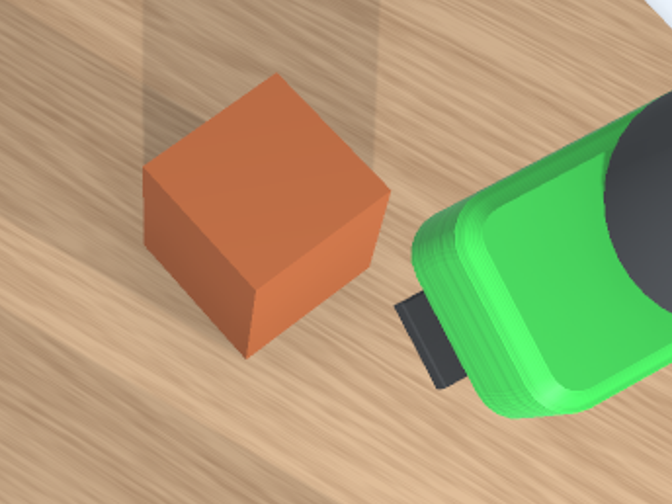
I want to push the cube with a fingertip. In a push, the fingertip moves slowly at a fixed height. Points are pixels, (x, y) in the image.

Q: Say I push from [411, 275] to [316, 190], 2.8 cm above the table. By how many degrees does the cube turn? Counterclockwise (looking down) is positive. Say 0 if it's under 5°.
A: 28
